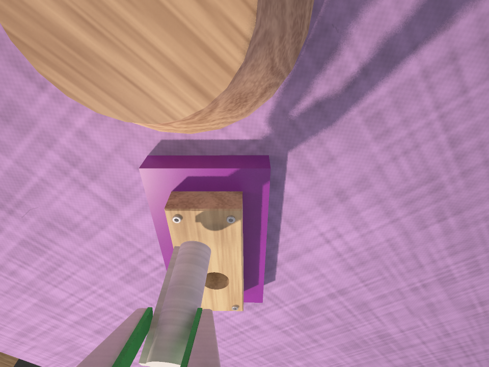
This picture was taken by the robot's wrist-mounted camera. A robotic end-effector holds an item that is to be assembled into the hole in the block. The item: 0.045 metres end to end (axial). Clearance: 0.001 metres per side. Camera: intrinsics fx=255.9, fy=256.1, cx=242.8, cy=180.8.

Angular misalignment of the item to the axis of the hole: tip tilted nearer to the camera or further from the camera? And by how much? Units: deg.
11° nearer
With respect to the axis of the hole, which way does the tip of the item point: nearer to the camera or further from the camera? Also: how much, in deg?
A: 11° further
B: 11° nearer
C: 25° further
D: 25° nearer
B
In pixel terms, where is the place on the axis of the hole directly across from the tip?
x=213, y=300
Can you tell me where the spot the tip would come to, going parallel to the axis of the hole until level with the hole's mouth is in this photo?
x=199, y=230
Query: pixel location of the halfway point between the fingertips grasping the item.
x=175, y=314
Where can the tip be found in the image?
x=195, y=249
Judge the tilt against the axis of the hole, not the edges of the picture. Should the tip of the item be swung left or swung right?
It should be swung left.
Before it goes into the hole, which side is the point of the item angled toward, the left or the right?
It's angled toward the right.
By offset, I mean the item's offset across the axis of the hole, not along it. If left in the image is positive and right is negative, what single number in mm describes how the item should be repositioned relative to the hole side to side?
-13 mm
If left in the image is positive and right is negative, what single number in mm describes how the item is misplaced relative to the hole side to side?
+13 mm
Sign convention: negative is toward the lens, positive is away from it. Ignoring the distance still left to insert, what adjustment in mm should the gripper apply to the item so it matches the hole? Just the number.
39
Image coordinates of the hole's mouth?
x=215, y=281
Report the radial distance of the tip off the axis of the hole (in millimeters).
41
